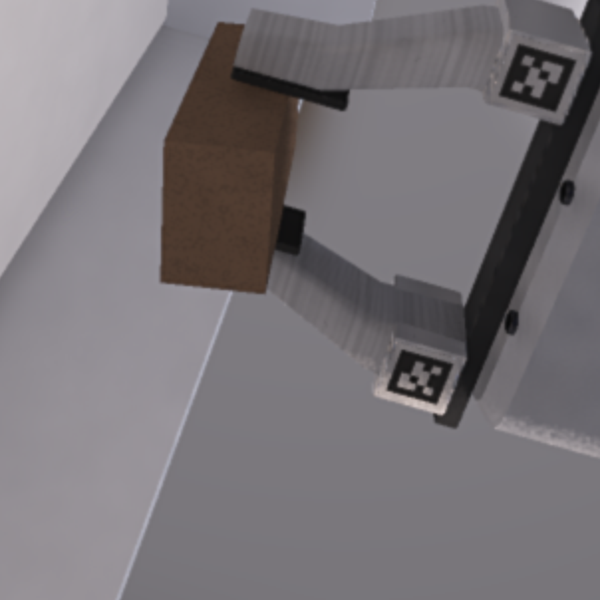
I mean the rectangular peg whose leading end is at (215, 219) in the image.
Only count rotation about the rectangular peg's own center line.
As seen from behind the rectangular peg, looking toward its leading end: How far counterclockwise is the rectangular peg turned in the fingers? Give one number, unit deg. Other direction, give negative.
-11
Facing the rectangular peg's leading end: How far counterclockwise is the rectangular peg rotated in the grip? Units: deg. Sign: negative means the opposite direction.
11
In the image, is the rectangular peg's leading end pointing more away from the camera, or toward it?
Toward
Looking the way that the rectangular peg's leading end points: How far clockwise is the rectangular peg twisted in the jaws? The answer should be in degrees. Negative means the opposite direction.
11
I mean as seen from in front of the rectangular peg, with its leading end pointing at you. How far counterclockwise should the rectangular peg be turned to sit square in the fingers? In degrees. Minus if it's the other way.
-11
